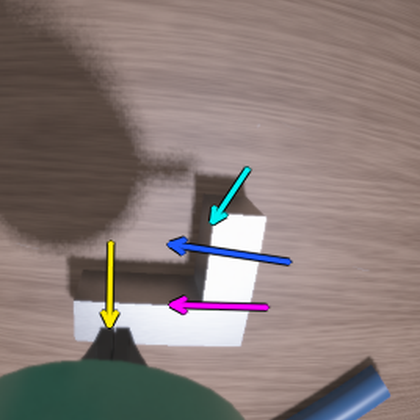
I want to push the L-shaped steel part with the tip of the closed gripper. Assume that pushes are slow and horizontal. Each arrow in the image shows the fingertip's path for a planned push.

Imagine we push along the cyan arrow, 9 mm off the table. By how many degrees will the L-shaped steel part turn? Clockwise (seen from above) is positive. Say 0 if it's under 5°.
0
